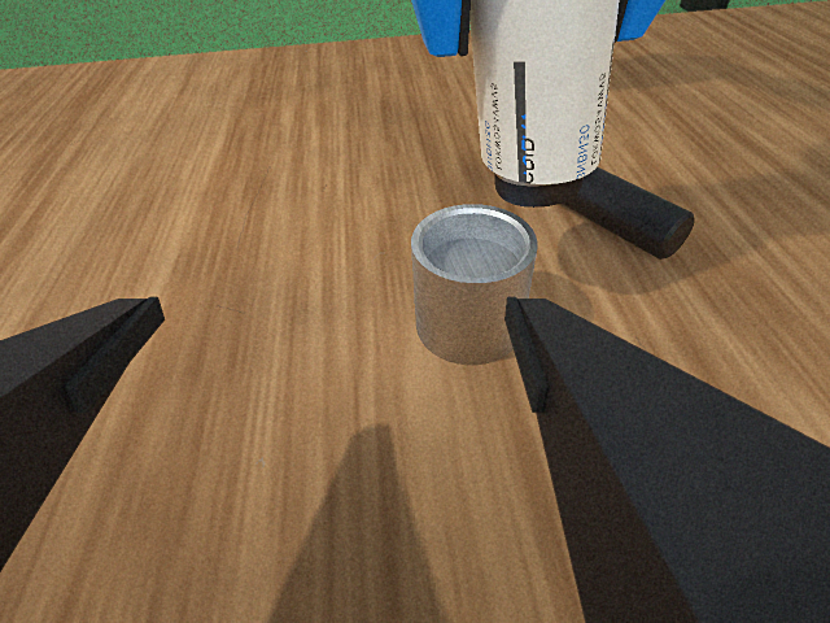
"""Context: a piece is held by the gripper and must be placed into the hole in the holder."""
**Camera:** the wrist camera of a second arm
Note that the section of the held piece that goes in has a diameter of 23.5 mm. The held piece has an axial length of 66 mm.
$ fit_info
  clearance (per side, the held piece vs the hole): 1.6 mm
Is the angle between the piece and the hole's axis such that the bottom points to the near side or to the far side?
Near side

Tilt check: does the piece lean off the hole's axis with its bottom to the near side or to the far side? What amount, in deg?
Near side, 5°

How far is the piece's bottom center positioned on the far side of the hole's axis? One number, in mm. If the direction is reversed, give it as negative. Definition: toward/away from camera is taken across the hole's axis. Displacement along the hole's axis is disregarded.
21.0

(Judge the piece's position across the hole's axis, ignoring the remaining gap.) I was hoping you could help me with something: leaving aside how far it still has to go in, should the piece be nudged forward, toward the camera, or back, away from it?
forward

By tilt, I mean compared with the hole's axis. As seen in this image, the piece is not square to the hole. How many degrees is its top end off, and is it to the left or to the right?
7 degrees, to the left
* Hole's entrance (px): (473, 240)
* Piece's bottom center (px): (538, 186)
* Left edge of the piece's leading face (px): (497, 188)
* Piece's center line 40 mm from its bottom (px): (539, 25)
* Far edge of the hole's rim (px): (479, 210)
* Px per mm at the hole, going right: 3.9
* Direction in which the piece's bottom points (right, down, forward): [0.15, 0.75, 0.64]
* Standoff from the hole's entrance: 3.9 mm
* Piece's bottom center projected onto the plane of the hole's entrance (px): (536, 199)
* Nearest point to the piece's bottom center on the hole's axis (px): (474, 228)
